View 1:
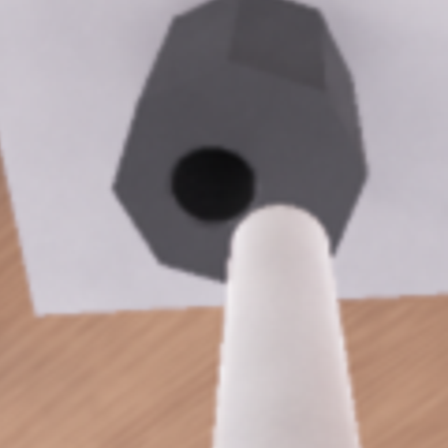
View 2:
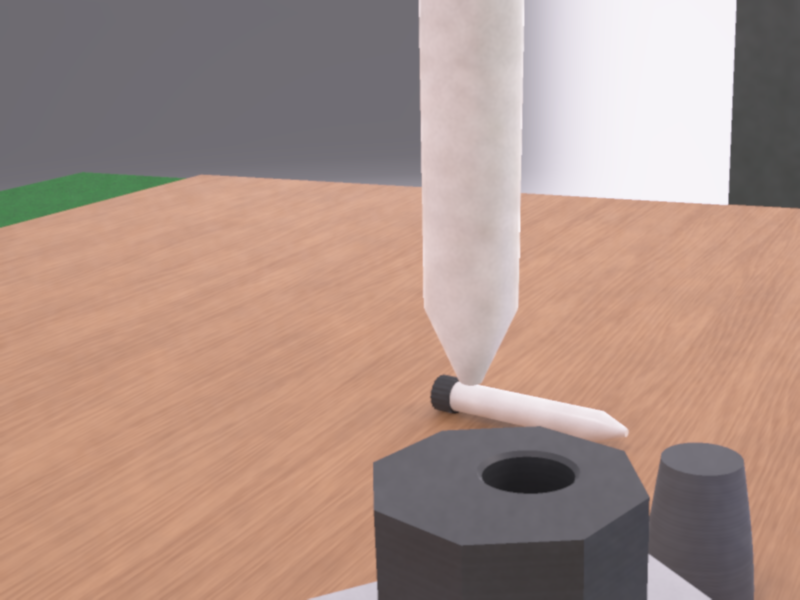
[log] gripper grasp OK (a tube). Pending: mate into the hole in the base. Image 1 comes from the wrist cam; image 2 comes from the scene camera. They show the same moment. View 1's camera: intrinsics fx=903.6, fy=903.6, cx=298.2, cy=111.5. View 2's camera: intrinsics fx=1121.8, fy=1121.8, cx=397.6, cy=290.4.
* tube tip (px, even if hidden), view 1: [278, 217]
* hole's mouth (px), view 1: [213, 187]
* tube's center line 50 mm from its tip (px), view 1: [283, 355]
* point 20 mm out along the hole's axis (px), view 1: [204, 234]
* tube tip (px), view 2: [470, 380]
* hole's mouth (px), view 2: [528, 471]
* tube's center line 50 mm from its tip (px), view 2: [471, 118]
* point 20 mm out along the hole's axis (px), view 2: [527, 377]
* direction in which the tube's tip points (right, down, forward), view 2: [0.02, 0.92, 0.39]
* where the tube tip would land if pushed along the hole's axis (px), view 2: [473, 497]
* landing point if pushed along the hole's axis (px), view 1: [280, 162]
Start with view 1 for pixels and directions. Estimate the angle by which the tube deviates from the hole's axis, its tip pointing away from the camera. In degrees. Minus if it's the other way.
7
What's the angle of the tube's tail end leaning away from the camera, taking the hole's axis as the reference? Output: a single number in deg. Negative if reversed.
-7
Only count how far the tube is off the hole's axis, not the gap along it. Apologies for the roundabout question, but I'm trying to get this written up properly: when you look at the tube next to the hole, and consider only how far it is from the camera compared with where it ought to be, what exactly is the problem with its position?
It's too close to the camera
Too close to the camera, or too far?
Too close.
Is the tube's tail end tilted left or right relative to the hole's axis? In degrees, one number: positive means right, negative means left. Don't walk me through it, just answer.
1
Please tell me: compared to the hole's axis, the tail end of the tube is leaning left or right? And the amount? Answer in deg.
right, 1°
